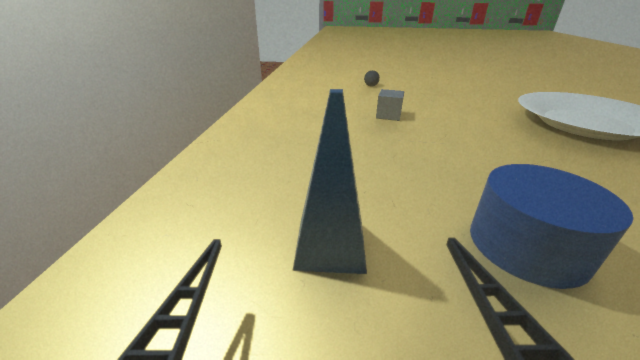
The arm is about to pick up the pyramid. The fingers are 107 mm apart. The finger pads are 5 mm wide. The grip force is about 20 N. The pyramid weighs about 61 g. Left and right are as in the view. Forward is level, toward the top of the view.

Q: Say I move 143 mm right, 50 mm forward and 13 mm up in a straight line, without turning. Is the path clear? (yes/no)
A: no
